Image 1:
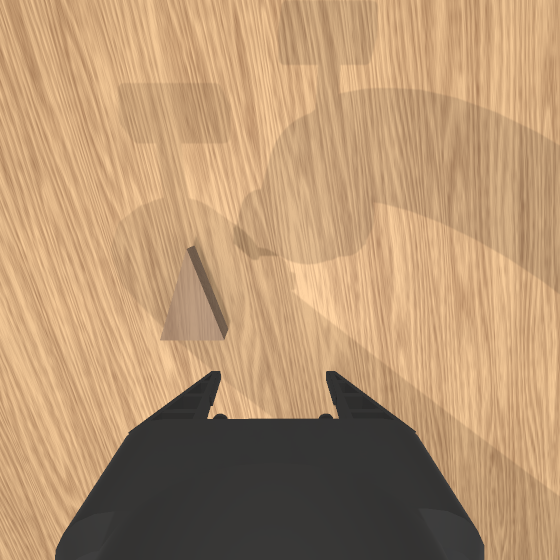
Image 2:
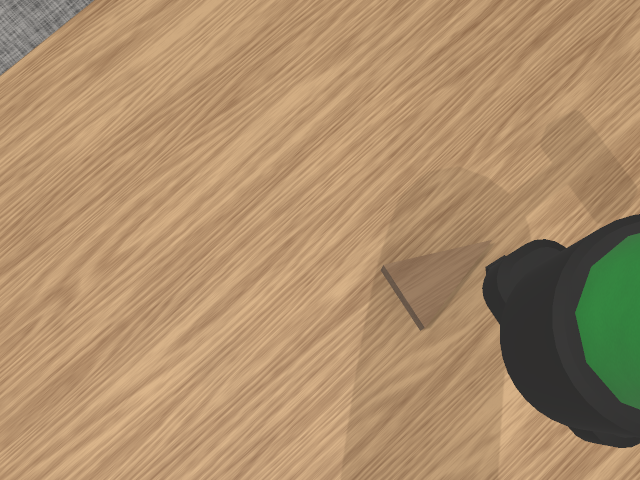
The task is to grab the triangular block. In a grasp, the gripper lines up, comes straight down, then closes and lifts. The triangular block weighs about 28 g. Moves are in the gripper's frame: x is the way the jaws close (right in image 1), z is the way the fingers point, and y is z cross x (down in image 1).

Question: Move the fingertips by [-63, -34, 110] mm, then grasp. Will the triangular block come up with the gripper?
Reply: Yes

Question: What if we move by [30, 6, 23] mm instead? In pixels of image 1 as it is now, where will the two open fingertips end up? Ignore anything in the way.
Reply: [279, 365] and [370, 365]

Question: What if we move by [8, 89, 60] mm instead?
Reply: [248, 443] and [318, 443]

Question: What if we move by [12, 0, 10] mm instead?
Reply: [246, 365] and [345, 365]

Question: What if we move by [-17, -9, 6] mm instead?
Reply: [188, 352] and [292, 352]

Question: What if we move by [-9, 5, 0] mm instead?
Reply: [203, 384] and [307, 384]

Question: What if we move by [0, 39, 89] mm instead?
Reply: [240, 362] and [306, 362]
